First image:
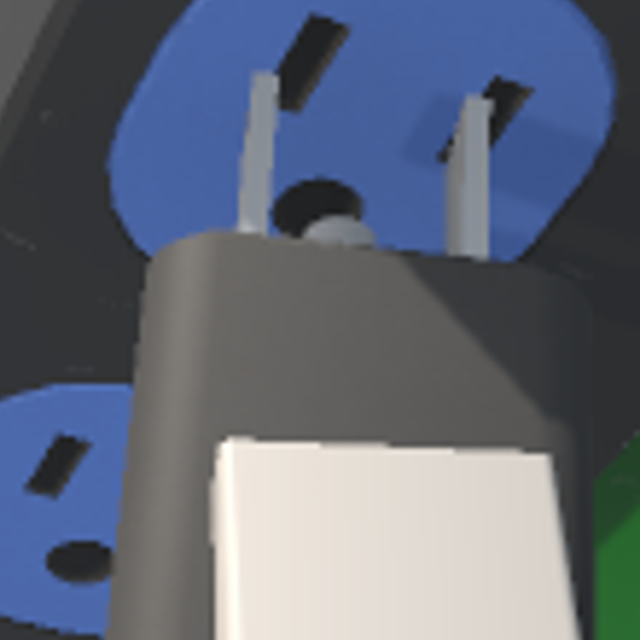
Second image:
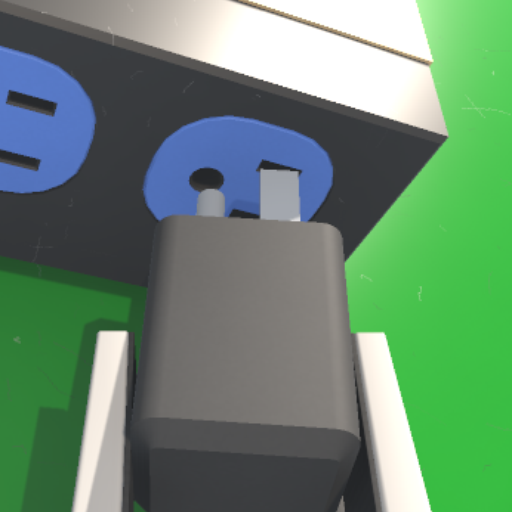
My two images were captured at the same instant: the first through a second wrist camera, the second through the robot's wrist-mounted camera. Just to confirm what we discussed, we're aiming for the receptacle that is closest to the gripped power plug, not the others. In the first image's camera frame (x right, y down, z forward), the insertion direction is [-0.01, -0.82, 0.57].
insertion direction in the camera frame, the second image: [0.00, -0.83, 0.56]
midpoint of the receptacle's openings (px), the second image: (237, 188)
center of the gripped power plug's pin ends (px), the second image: (245, 199)
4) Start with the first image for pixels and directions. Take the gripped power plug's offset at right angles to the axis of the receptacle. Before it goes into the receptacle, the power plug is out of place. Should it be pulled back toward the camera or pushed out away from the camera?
Pushed out
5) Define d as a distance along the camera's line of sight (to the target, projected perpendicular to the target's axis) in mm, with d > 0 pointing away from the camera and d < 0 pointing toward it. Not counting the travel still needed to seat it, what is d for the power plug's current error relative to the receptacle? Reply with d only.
-1.3
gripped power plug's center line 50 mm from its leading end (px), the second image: (239, 444)
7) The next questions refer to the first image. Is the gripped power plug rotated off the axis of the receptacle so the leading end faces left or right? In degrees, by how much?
right, 5°
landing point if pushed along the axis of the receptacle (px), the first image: (350, 137)
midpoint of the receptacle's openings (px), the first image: (358, 151)
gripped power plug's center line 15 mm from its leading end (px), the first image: (343, 364)
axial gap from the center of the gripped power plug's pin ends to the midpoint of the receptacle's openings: 3.3 mm
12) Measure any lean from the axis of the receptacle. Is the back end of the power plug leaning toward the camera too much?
No
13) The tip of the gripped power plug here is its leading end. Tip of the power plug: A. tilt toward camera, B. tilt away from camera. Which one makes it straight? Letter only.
B
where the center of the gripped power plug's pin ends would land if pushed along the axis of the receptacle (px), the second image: (244, 185)
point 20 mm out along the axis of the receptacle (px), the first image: (376, 389)
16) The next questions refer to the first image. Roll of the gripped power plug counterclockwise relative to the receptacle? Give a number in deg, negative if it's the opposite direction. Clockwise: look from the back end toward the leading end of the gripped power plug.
+19
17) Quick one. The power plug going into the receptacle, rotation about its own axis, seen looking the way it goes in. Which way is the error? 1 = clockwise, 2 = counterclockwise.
2
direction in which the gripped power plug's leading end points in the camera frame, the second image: [0.07, -0.77, 0.63]
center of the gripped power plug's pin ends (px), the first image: (352, 174)
